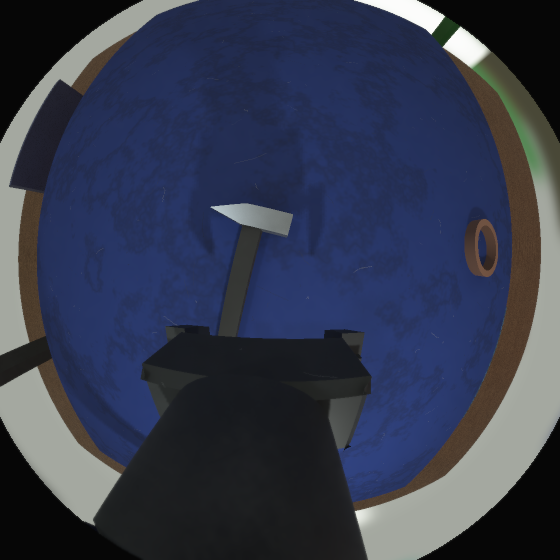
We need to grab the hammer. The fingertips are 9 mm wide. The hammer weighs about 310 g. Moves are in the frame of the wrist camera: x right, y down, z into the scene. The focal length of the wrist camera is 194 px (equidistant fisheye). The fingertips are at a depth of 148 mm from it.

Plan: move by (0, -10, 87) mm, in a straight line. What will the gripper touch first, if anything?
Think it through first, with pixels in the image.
Path of the gripper's tip: (265, 335) to (270, 307)
Height above the table: 72 mm to -15 mm
After 56 mm, a finger hits the hammer at (227, 316).
Answer: The hammer
